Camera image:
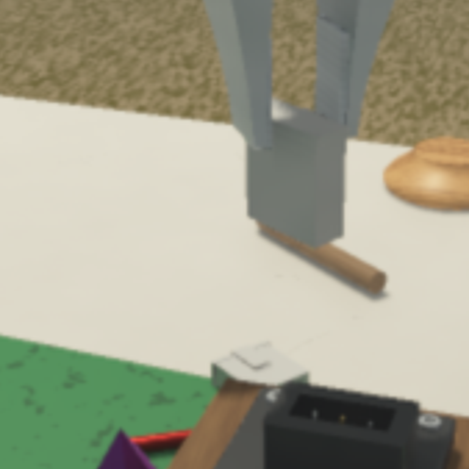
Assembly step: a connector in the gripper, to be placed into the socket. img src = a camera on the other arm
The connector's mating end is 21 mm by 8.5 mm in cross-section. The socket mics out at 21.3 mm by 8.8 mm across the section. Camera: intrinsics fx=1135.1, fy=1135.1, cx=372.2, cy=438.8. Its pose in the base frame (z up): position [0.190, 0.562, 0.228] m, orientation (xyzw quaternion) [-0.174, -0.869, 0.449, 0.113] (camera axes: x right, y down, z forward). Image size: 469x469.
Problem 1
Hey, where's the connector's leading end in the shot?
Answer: (294, 227)
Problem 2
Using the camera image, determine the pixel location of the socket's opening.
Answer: (342, 412)
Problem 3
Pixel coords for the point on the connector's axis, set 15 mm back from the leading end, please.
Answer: (294, 159)
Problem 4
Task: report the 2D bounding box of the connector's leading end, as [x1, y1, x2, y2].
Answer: [246, 207, 343, 249]
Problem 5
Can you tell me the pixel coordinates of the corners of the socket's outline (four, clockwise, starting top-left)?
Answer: (299, 393), (397, 409), (387, 431), (287, 415)
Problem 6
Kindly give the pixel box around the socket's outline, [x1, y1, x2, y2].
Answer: [287, 393, 397, 431]
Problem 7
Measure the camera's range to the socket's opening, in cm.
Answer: 23.7 cm
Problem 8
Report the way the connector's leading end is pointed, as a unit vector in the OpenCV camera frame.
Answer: [-0.04, 0.82, 0.57]
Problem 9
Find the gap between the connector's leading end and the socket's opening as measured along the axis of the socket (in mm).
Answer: 29.5
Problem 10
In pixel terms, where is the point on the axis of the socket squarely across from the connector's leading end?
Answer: (346, 285)
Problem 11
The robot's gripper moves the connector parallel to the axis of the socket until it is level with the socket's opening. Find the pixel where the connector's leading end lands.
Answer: (294, 348)
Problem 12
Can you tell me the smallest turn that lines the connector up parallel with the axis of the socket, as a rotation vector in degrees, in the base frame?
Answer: [0, 0, 0]
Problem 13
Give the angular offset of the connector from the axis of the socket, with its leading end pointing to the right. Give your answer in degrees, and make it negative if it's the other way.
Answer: 0
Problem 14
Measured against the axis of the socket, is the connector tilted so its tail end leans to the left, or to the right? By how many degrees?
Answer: 0 degrees
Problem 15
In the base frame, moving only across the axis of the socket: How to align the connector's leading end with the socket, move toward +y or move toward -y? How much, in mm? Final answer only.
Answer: 28.1 mm +y
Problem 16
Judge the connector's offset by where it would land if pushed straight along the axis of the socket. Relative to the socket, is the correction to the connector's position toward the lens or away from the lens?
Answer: Toward the lens
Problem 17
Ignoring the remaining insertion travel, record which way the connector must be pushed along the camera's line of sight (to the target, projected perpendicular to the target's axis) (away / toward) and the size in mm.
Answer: Toward, 26.0 mm
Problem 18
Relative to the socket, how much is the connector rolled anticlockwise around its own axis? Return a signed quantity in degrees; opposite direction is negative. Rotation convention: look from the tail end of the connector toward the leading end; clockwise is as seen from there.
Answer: -30
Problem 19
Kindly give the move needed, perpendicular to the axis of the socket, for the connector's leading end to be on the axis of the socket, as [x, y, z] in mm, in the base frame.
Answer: [-0.2, 28.1, 0.0]
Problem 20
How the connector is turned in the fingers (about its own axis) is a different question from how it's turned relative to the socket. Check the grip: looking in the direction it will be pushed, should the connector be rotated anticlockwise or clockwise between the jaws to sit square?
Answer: It should be rotated clockwise between the jaws.
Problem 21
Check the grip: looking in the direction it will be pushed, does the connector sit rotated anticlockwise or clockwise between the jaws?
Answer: It sits rotated anticlockwise between the jaws.
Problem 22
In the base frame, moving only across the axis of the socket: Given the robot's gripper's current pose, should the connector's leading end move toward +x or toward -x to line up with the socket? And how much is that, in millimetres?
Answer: 0.2 mm -x
